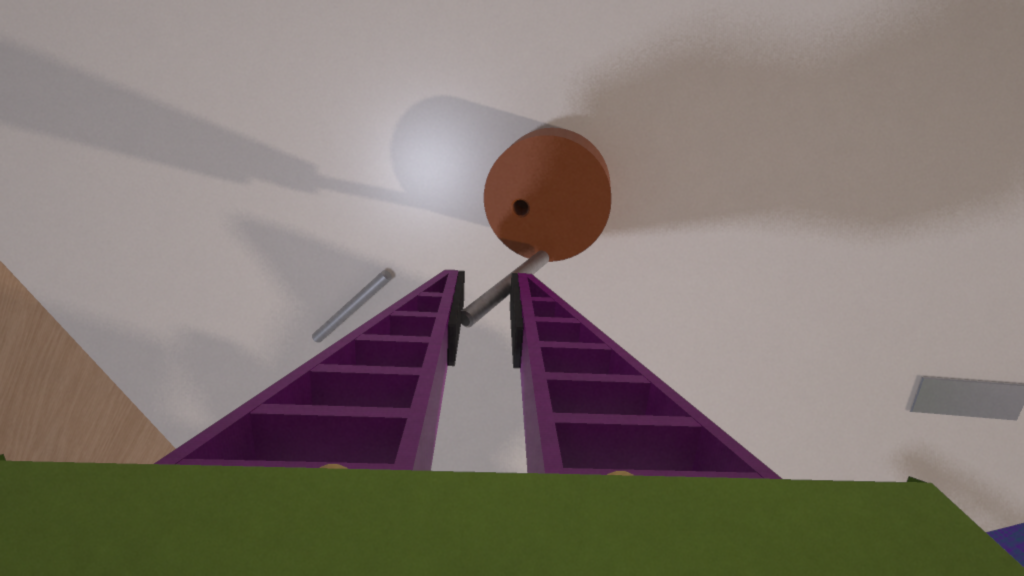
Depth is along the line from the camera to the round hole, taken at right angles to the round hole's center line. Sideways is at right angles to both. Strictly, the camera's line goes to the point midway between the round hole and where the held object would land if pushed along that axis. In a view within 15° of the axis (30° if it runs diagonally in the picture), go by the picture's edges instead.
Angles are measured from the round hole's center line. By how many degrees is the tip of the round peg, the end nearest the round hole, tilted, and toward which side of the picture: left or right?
17° to the right
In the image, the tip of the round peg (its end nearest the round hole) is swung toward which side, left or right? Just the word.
right
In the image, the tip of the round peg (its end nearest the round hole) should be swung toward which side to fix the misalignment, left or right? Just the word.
left
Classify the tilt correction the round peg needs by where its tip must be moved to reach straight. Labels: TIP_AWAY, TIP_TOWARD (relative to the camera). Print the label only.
TIP_AWAY
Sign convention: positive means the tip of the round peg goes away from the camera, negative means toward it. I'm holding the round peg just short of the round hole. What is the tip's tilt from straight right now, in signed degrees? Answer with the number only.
-10
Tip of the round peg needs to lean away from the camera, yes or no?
Yes
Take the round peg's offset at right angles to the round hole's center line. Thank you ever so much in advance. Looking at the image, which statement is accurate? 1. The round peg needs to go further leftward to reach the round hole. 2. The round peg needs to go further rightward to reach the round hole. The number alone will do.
1
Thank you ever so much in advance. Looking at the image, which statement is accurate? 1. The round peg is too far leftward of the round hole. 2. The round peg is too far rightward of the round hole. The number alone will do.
2
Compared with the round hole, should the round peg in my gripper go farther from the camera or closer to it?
It should go closer to the camera.
